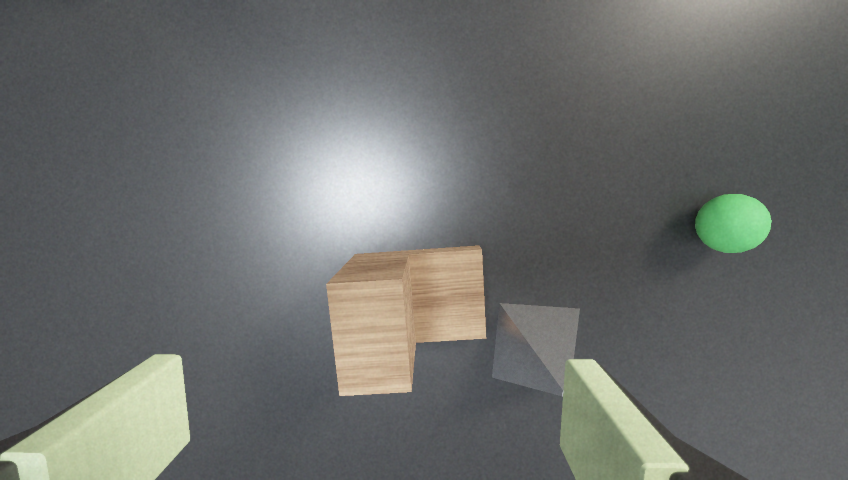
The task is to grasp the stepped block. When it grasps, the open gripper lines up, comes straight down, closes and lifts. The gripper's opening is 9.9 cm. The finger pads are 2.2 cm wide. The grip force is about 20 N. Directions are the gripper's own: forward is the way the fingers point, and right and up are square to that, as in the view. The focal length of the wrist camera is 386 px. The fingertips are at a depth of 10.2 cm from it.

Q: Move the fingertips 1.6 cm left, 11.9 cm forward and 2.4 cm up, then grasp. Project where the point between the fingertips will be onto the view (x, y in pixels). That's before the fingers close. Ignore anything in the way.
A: (374, 238)

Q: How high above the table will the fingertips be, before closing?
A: 2.3 cm

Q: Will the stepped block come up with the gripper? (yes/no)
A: no
